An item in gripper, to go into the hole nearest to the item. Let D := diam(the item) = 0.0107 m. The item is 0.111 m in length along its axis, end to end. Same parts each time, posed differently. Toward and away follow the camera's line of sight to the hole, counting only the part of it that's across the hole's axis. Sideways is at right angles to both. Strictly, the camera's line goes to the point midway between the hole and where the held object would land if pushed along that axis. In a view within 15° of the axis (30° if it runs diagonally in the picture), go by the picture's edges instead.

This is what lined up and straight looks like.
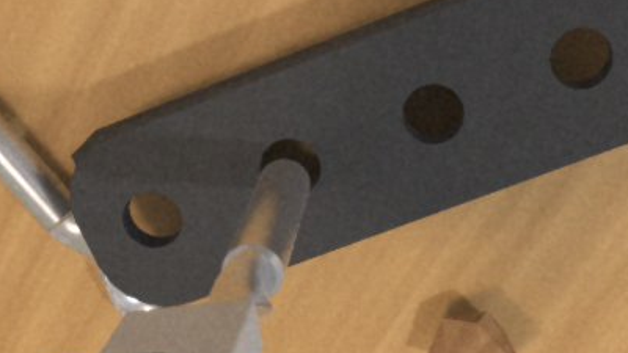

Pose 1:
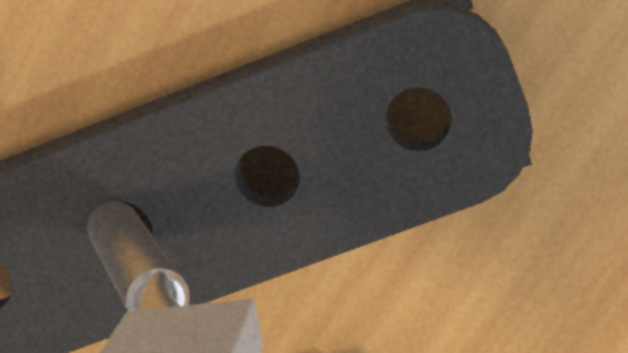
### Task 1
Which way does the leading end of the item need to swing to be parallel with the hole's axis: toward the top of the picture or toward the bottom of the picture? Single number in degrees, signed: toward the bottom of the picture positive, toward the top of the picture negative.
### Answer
-4.4
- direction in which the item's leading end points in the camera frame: [-0.39, -0.24, 0.89]

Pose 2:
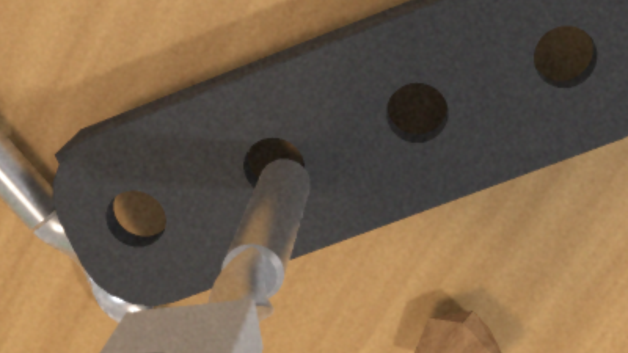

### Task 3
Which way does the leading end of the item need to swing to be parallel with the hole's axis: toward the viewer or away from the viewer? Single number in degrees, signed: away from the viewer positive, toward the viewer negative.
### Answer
0.2
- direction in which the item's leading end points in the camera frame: [0.01, -0.34, 0.94]

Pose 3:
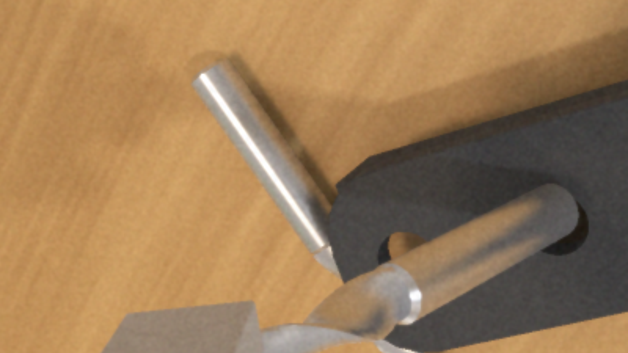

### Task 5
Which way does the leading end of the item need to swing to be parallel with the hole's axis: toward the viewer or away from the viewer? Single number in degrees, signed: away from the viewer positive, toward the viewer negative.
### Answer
10.2
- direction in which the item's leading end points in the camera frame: [0.63, -0.29, 0.72]

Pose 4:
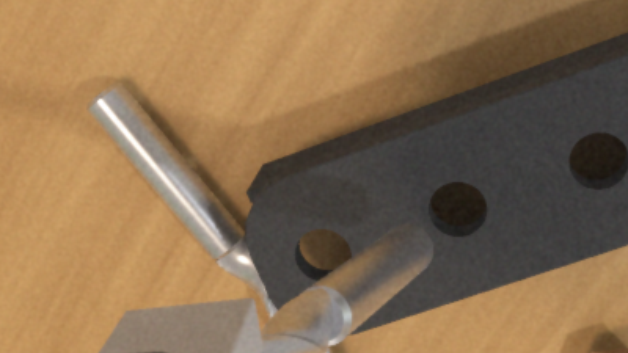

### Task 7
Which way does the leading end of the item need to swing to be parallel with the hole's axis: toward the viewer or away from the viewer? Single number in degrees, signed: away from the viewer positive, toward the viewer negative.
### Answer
-6.0
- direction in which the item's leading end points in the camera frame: [0.31, -0.21, 0.93]

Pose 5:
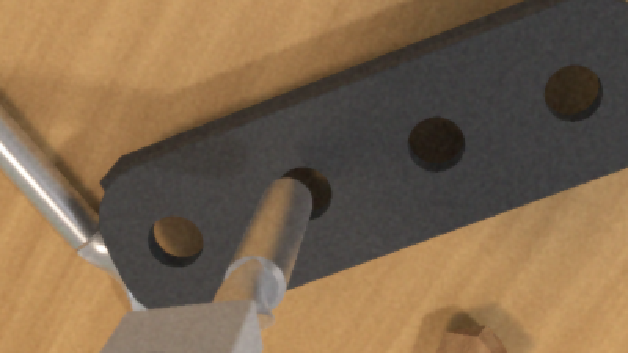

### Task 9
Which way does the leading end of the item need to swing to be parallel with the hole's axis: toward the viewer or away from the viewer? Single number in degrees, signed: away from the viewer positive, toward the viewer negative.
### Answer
-2.1
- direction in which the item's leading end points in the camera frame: [0.01, -0.30, 0.95]

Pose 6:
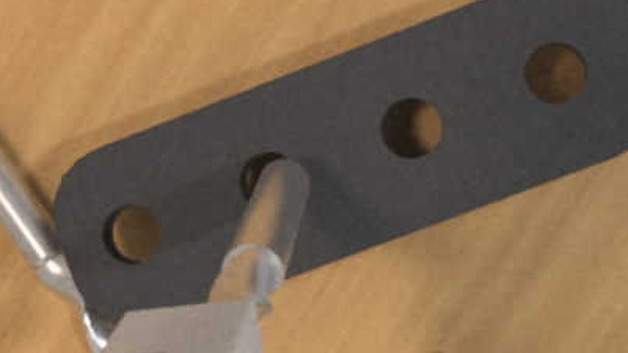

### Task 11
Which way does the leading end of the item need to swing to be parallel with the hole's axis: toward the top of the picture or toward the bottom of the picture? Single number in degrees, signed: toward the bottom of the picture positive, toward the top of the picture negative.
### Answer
17.7
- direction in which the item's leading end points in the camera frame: [0.01, -0.34, 0.94]

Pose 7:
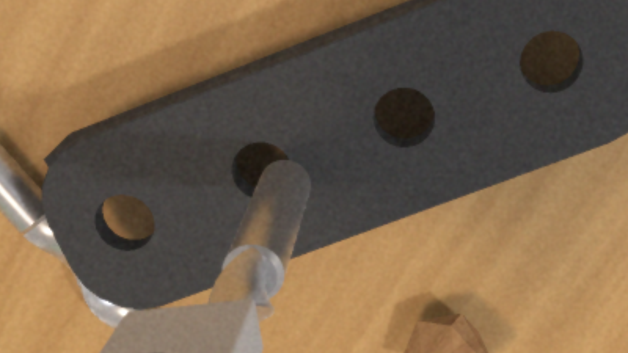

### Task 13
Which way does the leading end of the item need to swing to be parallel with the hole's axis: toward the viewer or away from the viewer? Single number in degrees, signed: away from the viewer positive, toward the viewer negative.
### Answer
-0.1
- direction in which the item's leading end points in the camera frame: [0.01, -0.34, 0.94]
